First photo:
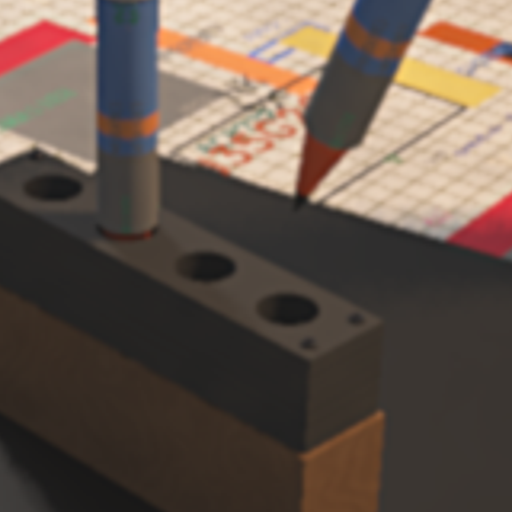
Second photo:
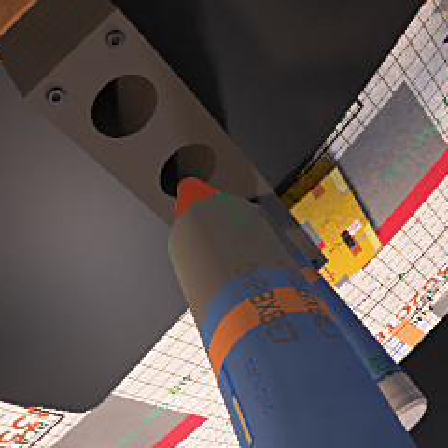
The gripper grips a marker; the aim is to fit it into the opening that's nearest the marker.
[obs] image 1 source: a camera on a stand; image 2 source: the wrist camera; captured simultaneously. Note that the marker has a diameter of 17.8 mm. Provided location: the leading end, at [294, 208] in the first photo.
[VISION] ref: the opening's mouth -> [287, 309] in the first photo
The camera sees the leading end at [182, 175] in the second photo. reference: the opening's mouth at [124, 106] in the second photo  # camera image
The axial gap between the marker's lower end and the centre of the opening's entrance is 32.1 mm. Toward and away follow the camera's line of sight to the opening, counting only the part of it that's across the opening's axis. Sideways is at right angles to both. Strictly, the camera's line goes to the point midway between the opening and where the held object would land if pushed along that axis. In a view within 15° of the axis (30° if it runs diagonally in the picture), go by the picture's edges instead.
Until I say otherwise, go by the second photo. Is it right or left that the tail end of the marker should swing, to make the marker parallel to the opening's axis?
right

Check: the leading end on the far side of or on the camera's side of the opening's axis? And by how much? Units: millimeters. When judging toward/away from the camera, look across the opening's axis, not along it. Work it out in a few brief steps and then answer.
The second photo: leading end at [182, 175], opening at [124, 106]
The first photo: leading end at [294, 208], opening at [287, 309]
Let g be the gap along the axis, d the offset away from the second photo's camera, and s the offset to the right in the second photo
s ≈ 0.0 mm
In the second photo it looks 19.3 mm out along the axis: 0.62 g + 0.78 d = 19.3
In the first photo it looks 27.3 mm out along the axis: 0.86 g + 0.36 d - 0.36 s = 27.3
Solving: g = 32.1 mm, d = -0.7 mm
So: camera's side, 0.7 mm

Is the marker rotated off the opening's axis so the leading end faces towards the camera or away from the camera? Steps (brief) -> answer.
If it were straight, the marker would be seen about 46° from end-on
It's seen about 26° from end-on
Its tail end leans 46 - 26 = 20° towards the camera, so its leading end points away from the camera
So: away
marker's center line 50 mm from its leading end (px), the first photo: [360, 68]
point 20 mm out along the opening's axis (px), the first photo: [290, 246]
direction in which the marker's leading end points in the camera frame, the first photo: [-0.35, 0.64, 0.69]
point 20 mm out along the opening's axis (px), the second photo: [159, 148]
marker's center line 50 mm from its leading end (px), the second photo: [250, 301]
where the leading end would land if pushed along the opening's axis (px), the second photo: [123, 104]
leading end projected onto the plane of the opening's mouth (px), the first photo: [289, 310]
